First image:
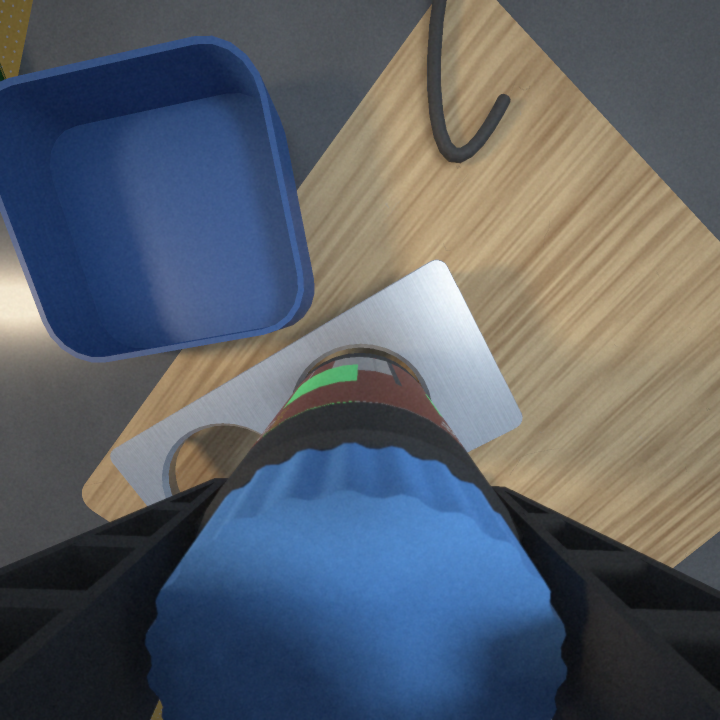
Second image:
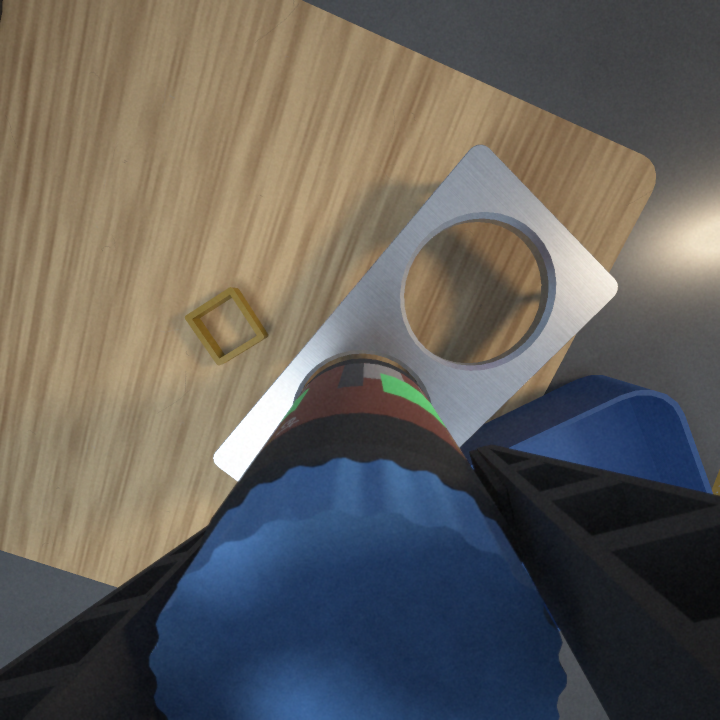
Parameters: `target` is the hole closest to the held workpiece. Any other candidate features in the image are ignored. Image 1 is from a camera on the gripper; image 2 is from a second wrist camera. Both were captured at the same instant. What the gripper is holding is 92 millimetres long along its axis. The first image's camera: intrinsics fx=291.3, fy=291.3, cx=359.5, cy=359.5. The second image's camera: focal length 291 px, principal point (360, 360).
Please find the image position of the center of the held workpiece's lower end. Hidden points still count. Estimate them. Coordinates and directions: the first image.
(359, 419)

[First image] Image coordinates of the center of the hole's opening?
(360, 414)

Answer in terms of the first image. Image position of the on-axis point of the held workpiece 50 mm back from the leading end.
(358, 490)

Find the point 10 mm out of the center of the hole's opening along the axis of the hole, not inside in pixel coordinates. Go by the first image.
(360, 422)

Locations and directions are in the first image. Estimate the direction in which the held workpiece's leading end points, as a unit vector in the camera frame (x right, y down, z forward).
[0.01, -0.19, 0.98]

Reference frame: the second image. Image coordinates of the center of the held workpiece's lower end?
(362, 424)

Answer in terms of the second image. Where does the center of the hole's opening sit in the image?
(361, 419)

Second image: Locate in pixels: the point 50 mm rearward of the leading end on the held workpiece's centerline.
(360, 497)

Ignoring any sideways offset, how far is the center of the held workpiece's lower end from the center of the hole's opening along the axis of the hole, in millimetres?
6.2 mm

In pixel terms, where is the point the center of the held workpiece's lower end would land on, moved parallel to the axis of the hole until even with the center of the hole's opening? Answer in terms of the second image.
(362, 419)

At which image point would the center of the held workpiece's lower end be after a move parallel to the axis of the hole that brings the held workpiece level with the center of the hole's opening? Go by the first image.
(360, 414)

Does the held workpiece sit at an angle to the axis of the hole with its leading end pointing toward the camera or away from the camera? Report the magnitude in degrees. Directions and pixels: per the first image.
0°

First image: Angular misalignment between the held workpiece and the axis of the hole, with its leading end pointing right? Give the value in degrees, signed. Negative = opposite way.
0

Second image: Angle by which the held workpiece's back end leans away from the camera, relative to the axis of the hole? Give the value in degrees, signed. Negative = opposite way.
0
